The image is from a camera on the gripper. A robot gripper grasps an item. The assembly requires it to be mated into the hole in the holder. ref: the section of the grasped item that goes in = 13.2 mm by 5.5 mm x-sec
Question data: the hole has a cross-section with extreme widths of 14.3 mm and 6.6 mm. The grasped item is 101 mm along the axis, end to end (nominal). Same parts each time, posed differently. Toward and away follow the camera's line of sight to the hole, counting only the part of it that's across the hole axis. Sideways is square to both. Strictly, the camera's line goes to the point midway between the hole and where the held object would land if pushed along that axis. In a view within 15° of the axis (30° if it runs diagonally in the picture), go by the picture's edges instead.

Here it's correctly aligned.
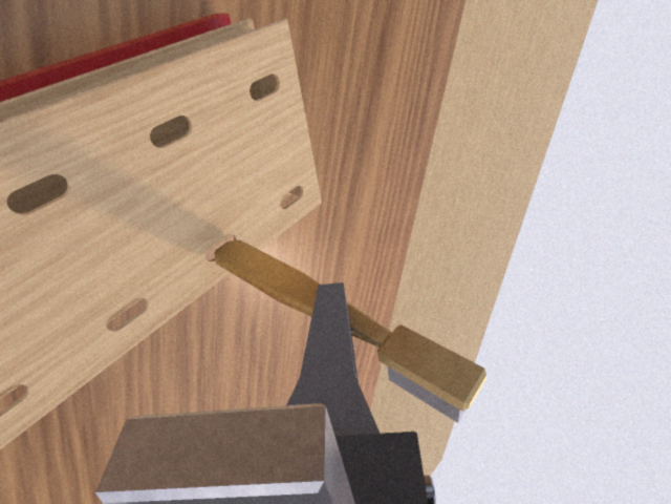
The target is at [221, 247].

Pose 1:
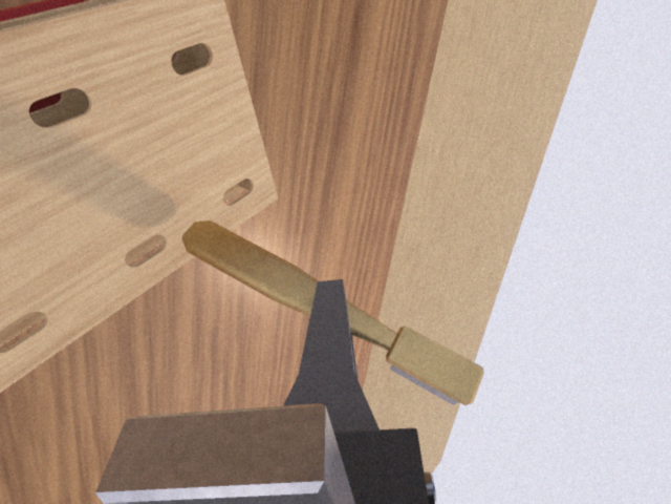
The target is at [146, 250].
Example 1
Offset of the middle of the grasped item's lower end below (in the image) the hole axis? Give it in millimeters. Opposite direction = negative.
-12.8
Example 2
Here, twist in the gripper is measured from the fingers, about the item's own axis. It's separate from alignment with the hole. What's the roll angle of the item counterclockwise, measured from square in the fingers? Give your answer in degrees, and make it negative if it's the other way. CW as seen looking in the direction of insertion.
+13
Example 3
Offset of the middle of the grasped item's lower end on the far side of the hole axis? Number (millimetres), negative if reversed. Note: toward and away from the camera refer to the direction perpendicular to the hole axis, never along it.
+5.1
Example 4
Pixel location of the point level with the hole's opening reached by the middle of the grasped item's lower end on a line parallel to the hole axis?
[181, 226]
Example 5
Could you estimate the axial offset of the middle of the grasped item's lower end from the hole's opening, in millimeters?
5.5

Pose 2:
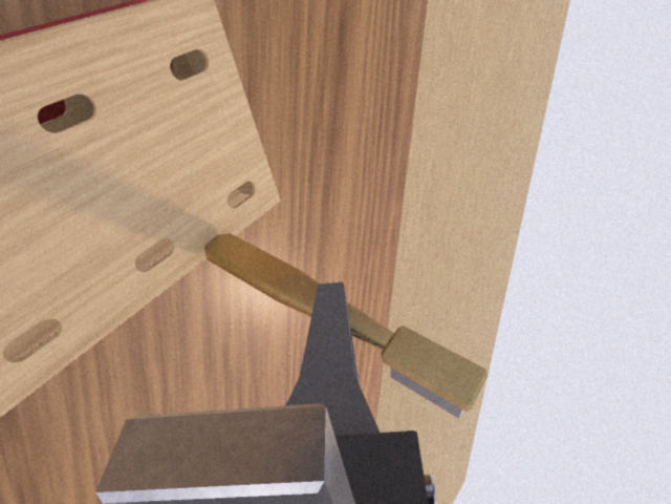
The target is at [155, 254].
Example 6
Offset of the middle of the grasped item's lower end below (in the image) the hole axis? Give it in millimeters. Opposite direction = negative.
-11.3
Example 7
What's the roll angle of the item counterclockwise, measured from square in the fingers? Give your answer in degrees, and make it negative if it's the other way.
+4
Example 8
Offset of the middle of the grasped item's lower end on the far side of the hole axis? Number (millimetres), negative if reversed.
+18.3
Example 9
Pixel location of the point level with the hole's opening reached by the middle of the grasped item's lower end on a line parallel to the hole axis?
[212, 242]
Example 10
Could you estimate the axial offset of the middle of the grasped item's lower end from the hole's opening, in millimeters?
0.5

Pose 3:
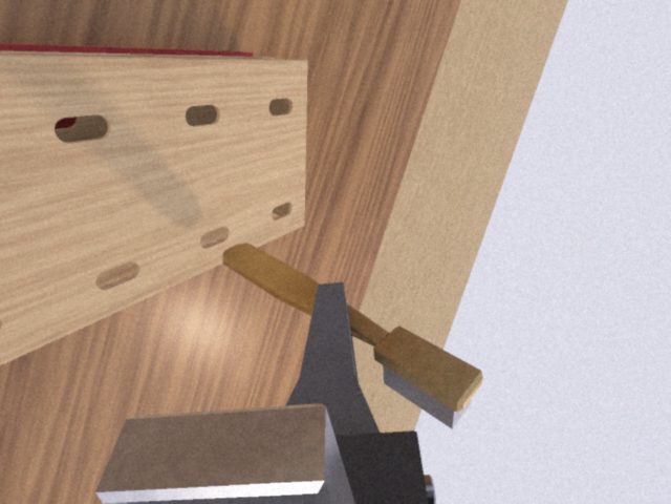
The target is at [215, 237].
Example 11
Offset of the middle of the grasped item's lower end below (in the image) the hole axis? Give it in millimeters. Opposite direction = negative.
+2.1
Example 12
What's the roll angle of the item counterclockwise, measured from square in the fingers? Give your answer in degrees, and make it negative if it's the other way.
-7
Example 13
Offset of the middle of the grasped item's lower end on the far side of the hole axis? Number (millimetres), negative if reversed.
+0.9
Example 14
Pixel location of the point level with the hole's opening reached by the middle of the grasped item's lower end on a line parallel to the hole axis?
[214, 242]
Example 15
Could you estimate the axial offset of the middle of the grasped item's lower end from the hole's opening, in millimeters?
10.3

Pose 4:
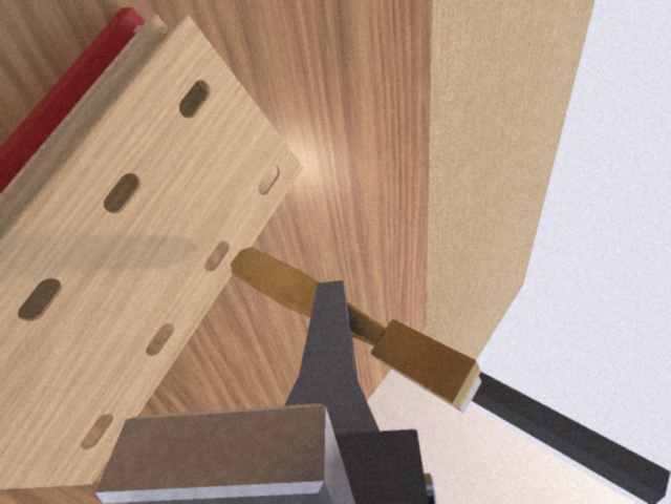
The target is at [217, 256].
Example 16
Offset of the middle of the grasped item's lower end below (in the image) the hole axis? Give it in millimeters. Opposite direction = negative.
-3.4
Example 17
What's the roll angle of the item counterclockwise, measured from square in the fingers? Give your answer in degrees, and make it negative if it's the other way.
+20
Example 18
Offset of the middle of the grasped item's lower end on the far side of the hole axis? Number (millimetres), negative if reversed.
+0.2
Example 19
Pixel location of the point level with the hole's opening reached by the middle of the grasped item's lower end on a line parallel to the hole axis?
[222, 249]
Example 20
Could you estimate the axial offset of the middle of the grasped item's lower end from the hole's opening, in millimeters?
10.6

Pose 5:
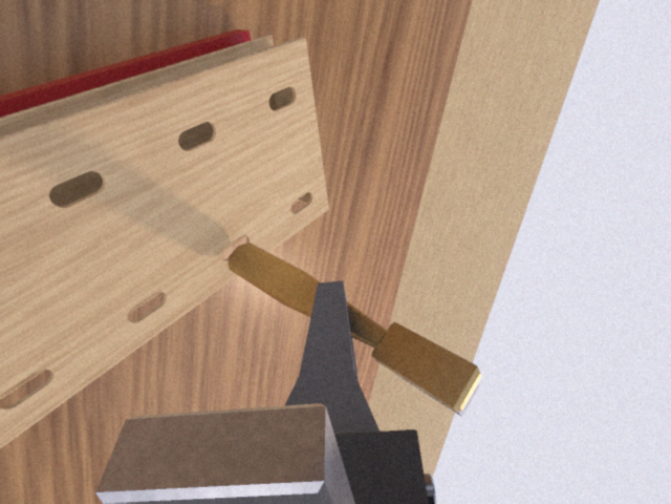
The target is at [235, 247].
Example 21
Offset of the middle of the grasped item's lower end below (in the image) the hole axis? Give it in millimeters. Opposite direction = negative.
+1.9
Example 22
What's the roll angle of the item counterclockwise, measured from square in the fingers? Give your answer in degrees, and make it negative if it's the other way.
+18
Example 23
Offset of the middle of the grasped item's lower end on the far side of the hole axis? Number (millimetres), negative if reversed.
-1.3
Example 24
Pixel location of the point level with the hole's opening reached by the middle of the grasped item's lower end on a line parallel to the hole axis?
[230, 251]
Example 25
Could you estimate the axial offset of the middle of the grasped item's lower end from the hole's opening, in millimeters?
3.1

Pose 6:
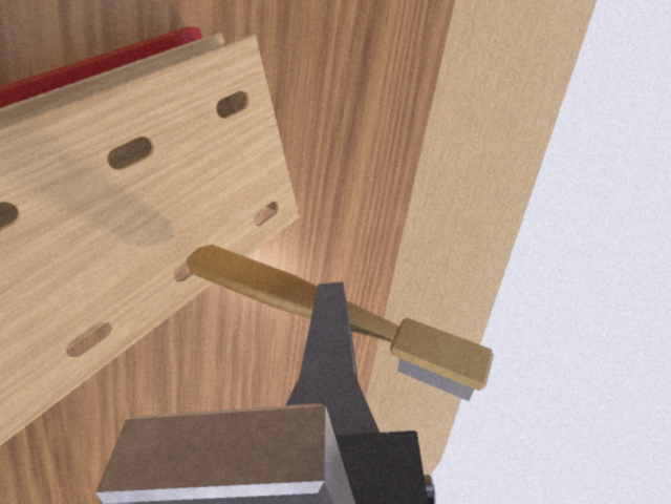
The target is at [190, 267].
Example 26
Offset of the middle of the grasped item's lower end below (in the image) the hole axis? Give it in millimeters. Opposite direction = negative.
-4.2
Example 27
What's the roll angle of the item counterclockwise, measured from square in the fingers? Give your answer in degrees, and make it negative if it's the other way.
+1
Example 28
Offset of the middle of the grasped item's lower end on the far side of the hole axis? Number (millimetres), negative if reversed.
-7.6
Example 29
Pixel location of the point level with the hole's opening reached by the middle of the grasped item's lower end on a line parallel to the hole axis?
[183, 248]
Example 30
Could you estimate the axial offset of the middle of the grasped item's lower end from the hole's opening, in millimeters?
7.0

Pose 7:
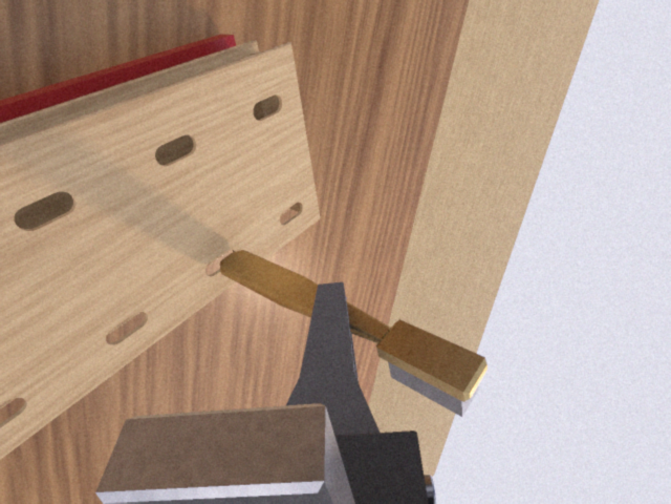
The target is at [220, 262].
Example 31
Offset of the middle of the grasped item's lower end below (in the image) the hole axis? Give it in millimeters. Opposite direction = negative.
-2.5
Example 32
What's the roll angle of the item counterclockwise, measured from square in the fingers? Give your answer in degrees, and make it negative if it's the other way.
0
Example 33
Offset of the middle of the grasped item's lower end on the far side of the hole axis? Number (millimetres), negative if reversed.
+1.2
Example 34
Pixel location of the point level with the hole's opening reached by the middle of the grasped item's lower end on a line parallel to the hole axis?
[226, 258]
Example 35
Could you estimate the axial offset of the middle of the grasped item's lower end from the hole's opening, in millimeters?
1.2
